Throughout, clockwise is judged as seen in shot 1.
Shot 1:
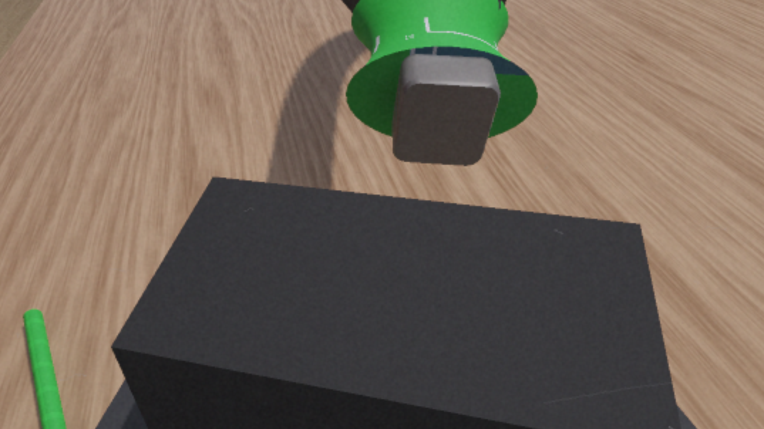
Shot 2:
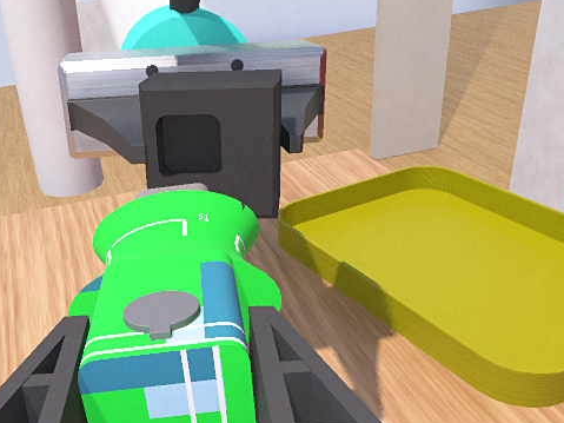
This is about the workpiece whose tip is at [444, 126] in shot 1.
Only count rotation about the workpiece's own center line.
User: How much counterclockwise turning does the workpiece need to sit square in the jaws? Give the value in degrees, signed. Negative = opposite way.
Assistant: 4.1
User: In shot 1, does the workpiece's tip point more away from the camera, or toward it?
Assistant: toward
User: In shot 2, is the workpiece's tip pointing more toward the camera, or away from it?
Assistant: away
